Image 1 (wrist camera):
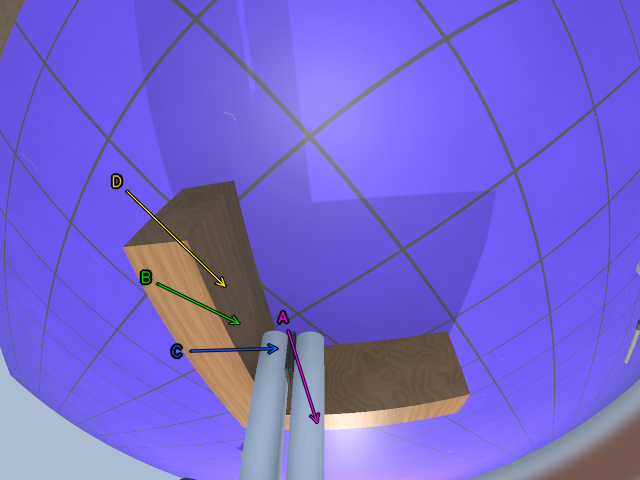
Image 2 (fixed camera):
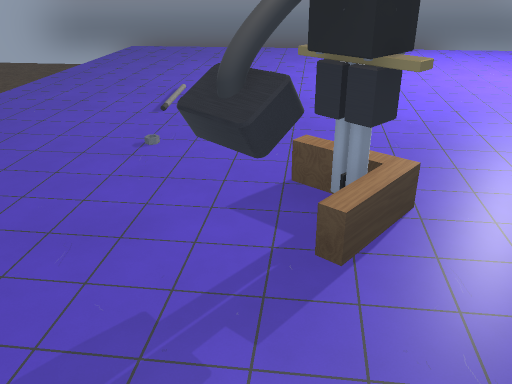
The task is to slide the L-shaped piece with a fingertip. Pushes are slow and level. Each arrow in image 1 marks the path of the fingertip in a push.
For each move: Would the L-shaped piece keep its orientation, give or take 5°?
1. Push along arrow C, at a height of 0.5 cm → No.
